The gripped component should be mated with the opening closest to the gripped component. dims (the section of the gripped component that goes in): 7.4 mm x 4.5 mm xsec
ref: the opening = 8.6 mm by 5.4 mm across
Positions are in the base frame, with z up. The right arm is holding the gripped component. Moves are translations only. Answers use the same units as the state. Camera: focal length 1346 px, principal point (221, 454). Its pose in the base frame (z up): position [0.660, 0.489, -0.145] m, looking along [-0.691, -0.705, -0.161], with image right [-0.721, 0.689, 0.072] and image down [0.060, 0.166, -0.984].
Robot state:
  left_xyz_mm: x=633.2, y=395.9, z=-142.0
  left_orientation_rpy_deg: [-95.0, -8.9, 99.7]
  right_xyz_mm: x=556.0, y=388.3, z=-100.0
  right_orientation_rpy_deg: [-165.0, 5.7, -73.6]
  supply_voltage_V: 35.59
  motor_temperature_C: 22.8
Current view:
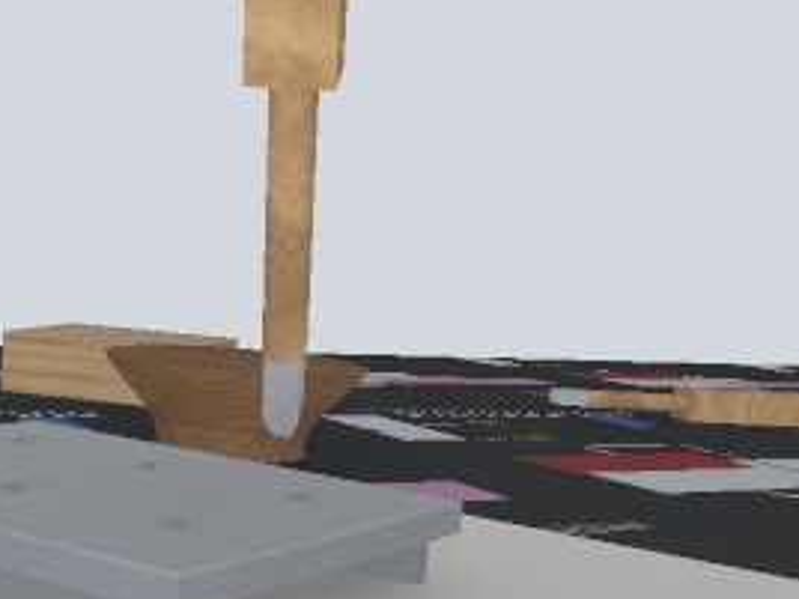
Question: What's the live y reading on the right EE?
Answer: 388.3

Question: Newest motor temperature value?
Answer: 22.8 C
